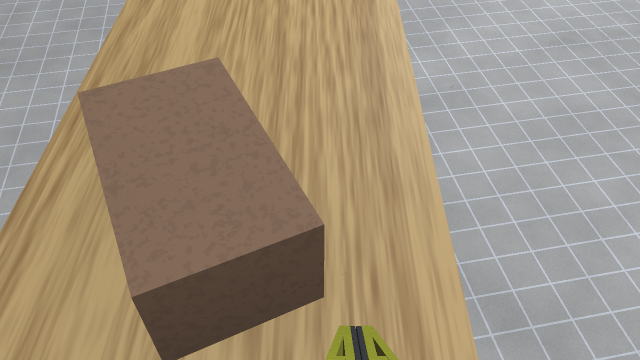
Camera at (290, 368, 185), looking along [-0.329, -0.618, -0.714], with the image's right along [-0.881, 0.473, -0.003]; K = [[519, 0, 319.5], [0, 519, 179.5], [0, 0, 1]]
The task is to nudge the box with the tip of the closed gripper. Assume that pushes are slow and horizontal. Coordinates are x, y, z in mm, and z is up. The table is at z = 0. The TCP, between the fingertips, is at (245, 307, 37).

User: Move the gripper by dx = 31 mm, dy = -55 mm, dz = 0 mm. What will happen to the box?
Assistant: It slides, and turns clockwise by about 10° (seen from above).
